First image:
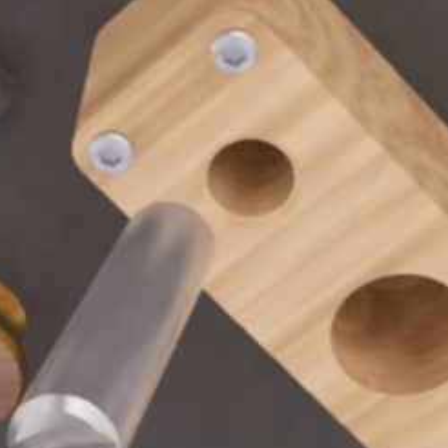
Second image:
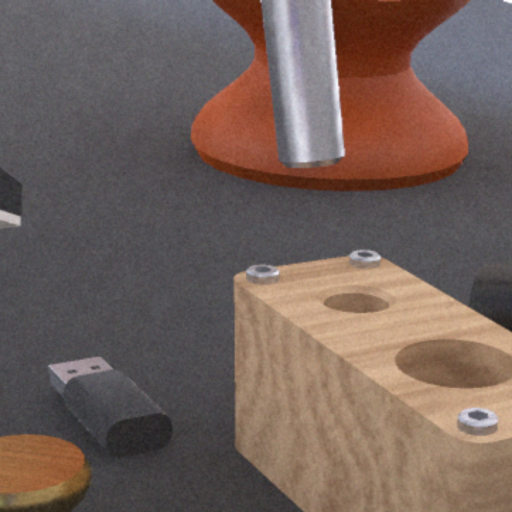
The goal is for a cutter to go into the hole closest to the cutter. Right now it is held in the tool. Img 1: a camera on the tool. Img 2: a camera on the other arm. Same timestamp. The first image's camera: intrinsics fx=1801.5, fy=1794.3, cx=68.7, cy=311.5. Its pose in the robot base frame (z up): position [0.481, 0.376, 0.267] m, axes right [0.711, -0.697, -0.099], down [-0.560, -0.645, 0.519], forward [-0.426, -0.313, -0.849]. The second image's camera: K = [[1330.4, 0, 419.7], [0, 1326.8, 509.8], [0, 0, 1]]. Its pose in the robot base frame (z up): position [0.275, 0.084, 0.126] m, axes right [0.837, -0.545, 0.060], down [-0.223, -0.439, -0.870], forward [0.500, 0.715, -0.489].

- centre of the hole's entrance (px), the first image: (250, 182)
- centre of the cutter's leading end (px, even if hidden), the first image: (171, 241)
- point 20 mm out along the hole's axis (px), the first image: (248, 250)
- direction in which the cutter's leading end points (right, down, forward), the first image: [0.25, -0.42, 0.87]
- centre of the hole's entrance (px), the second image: (356, 298)
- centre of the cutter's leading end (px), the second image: (312, 164)
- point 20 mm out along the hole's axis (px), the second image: (360, 195)
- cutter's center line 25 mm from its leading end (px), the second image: (297, 21)
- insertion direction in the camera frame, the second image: [-0.06, 0.87, 0.49]
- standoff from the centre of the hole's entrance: 23.9 mm
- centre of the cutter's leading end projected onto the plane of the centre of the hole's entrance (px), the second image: (309, 286)
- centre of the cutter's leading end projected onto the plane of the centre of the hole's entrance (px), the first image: (180, 159)
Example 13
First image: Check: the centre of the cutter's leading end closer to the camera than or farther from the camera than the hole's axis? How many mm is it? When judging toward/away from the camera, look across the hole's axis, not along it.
closer, 2.9 mm
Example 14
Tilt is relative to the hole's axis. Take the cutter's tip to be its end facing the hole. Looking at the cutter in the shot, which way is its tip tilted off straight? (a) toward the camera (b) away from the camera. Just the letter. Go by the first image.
b
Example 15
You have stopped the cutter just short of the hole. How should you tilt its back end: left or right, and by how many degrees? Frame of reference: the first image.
Right, 8.9°
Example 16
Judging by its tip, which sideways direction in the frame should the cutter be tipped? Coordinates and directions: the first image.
Left
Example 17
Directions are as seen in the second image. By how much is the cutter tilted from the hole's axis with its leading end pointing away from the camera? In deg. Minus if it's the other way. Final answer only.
-7.7
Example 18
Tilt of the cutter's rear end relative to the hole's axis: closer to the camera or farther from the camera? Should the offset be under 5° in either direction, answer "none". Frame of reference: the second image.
farther
